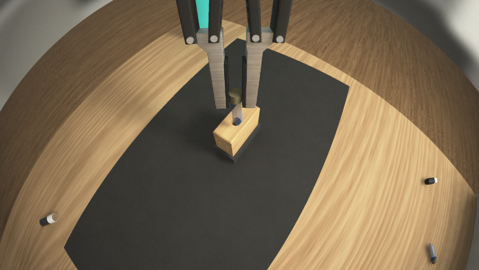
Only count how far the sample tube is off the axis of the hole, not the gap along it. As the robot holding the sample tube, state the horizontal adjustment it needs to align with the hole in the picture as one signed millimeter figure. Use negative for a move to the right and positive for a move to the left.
+1.9 mm

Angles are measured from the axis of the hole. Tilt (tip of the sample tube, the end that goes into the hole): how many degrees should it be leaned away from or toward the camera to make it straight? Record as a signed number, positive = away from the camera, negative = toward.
5°

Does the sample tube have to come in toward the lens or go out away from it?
out

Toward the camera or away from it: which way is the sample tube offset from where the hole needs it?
Toward
